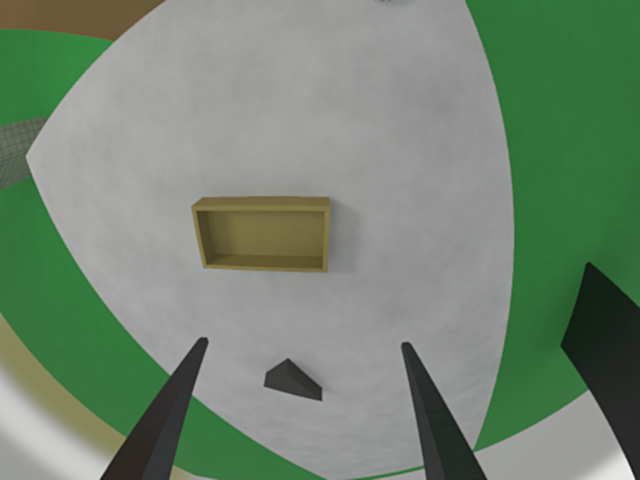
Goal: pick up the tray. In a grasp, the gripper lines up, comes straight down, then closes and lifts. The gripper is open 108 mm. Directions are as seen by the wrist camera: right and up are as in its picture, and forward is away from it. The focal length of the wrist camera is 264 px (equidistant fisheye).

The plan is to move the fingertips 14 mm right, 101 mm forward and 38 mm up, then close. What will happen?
A finger hits the tray on the way in.

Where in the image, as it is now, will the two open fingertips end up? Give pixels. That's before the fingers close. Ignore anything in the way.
(265, 260) and (384, 261)

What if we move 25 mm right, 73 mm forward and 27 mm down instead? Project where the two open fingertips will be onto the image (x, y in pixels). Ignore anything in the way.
(273, 340) and (402, 339)

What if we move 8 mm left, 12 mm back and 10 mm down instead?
(189, 361) and (391, 370)

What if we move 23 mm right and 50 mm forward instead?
(264, 317) and (411, 316)

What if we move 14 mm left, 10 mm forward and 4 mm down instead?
(195, 338) and (373, 346)
